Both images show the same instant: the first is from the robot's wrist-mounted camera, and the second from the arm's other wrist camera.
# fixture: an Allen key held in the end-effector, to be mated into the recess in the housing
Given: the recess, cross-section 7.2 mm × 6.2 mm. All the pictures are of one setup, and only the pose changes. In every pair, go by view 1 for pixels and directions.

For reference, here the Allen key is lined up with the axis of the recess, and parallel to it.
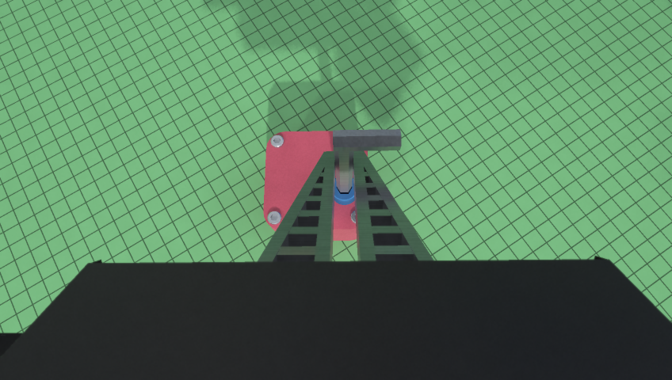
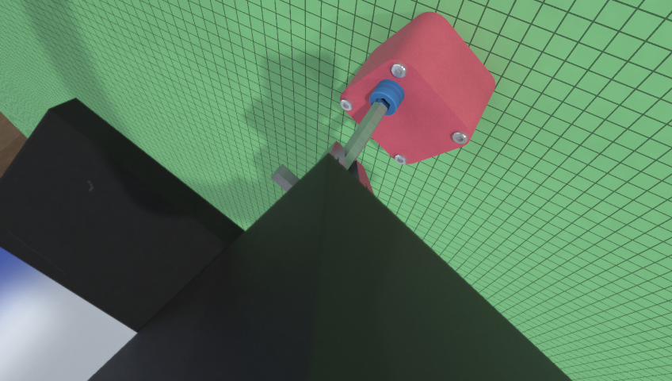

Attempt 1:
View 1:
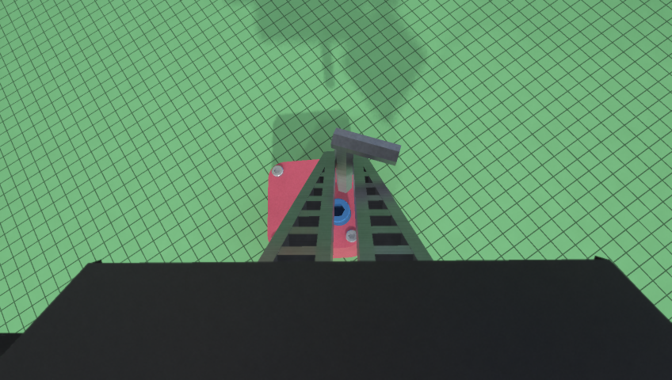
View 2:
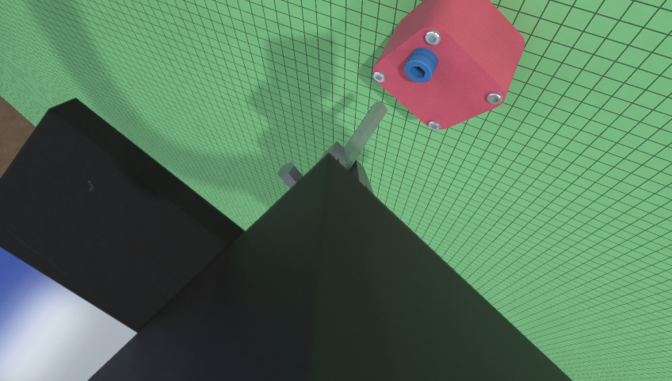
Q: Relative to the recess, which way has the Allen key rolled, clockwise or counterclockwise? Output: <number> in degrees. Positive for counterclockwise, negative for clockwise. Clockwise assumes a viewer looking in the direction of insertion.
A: -19

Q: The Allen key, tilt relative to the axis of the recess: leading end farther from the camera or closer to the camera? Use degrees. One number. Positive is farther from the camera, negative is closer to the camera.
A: 3
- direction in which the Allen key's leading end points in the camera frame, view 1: [0.02, 0.28, 0.96]
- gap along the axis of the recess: 23 mm

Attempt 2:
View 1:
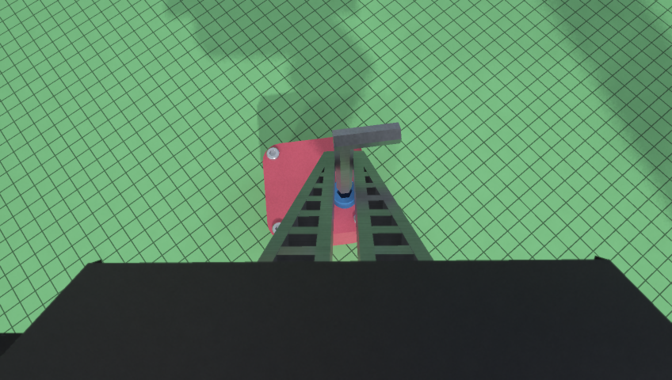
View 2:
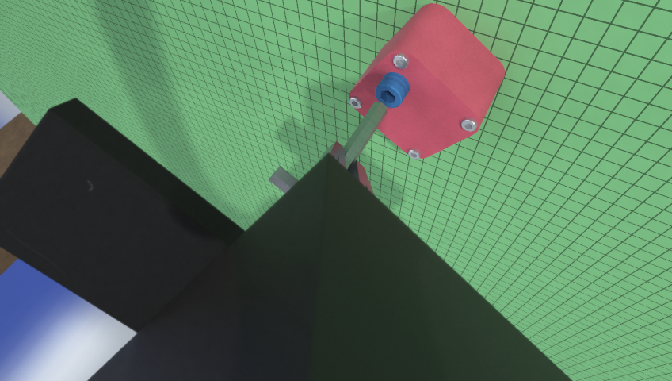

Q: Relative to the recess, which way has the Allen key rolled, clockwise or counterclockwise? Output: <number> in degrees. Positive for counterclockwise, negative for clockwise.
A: 0

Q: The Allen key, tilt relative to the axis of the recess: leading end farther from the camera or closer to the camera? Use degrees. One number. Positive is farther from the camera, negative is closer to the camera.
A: 0
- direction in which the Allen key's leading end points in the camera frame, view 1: [0.02, 0.29, 0.96]
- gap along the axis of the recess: 6 mm

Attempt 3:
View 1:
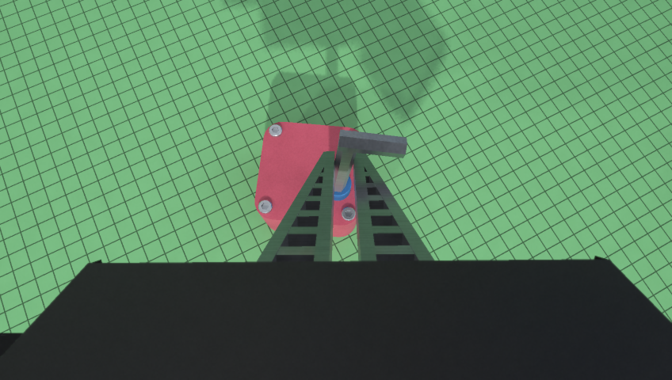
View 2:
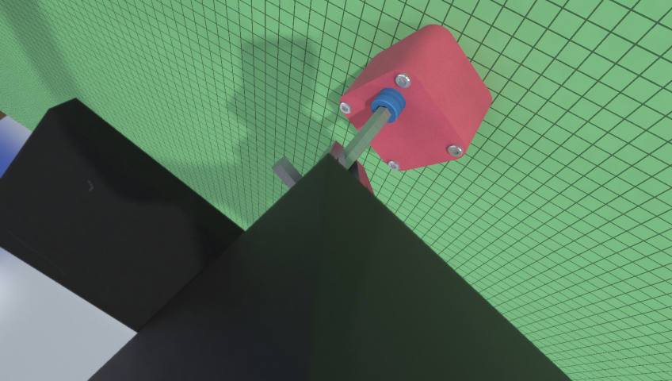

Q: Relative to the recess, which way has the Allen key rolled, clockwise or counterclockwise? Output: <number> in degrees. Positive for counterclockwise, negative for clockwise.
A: -1

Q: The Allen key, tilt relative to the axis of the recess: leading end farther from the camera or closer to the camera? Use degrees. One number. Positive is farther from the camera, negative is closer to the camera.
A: 0
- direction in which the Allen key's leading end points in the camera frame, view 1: [-0.07, 0.27, 0.96]
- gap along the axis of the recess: 1 mm

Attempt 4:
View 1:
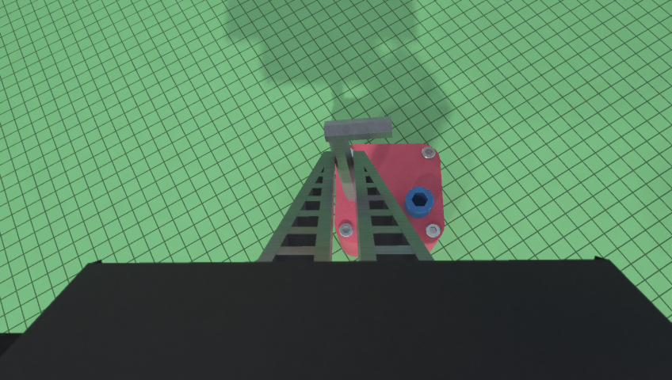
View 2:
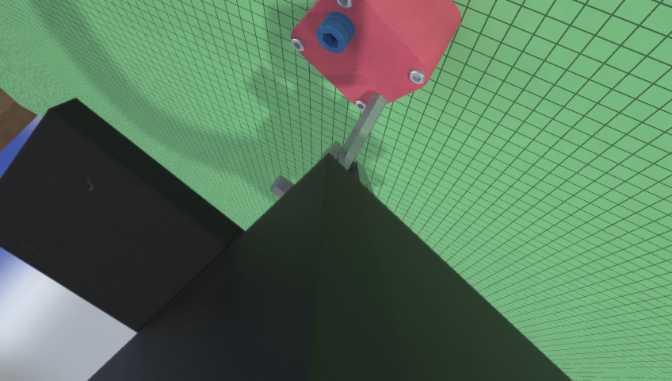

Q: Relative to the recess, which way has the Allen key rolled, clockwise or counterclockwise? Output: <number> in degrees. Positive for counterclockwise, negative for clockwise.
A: 2

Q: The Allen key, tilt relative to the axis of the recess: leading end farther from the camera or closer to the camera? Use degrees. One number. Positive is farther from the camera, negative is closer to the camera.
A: -4
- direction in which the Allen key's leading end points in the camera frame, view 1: [0.14, 0.42, 0.90]
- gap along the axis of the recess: 1 mm
